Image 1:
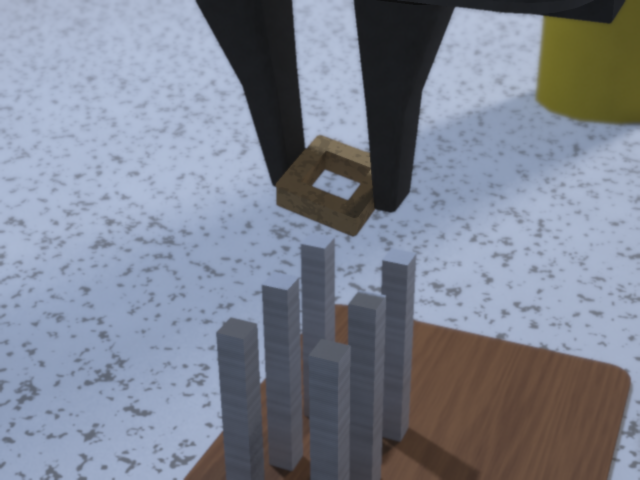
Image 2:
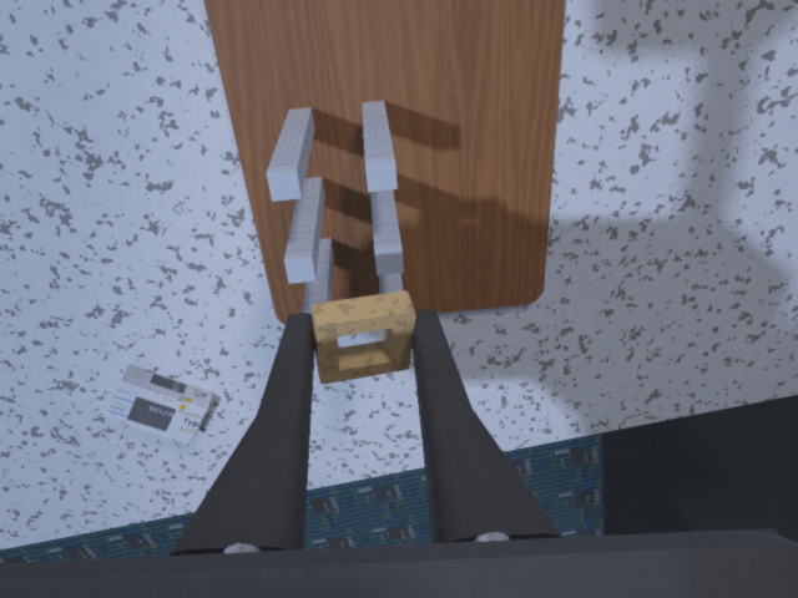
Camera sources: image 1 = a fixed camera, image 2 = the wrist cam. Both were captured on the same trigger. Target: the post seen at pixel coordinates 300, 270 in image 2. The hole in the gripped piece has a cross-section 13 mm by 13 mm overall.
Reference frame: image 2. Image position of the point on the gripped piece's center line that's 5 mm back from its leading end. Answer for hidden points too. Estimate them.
(364, 343)

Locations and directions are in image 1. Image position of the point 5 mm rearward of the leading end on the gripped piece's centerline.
(336, 179)

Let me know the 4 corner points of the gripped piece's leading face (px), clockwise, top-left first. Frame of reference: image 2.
(311, 303), (408, 289), (402, 348), (316, 362)

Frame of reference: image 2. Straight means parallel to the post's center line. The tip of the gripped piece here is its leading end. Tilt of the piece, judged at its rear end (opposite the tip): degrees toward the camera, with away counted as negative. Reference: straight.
-15°

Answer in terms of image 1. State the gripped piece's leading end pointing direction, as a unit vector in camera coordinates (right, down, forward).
[-0.03, 0.68, 0.73]

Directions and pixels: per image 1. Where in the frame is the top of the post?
(280, 280)

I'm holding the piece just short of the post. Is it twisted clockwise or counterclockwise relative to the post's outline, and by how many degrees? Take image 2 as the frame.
Clockwise, 5 degrees.

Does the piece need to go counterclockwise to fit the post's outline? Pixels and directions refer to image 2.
Yes

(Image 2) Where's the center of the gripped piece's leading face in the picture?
(360, 327)

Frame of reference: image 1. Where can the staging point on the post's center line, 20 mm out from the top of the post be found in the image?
(278, 215)

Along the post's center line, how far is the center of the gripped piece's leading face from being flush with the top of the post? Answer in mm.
29.6 mm

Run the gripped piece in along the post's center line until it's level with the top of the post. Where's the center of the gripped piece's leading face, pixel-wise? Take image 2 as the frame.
(359, 267)

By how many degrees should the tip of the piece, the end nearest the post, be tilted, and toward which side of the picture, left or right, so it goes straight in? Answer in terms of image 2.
12° to the right

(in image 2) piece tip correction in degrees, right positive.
12

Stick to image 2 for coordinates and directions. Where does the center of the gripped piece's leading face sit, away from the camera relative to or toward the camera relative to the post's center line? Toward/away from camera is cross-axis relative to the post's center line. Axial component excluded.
Toward

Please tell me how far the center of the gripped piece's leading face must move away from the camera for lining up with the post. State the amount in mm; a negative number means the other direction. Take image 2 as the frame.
2.4

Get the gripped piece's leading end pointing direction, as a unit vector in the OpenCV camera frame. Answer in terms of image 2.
[-0.24, -0.73, 0.64]

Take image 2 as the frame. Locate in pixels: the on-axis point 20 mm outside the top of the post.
(294, 309)

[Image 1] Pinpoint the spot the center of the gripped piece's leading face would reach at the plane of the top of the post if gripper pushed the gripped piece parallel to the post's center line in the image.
(335, 294)

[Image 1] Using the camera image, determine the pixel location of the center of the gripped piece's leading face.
(335, 194)

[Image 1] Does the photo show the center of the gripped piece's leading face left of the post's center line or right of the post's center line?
Right
